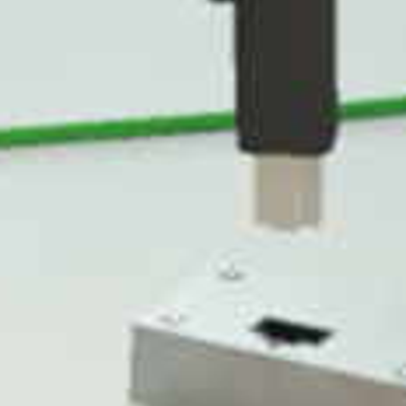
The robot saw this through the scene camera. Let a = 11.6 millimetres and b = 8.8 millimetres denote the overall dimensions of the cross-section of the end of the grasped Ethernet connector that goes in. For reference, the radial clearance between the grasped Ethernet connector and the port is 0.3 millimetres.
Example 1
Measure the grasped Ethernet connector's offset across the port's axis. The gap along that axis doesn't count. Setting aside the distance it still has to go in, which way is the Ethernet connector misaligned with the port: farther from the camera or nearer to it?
Nearer
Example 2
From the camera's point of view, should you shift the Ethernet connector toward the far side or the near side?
The far side
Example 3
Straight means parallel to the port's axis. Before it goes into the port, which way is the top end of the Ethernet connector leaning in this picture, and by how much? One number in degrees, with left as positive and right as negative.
5°
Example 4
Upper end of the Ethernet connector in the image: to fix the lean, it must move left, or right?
right
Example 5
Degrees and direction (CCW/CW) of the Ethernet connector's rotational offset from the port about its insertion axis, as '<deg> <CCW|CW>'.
16 CCW
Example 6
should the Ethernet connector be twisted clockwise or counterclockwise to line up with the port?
clockwise
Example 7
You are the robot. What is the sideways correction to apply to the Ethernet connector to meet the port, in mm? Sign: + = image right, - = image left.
+1.7 mm
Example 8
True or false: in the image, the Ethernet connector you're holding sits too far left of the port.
True
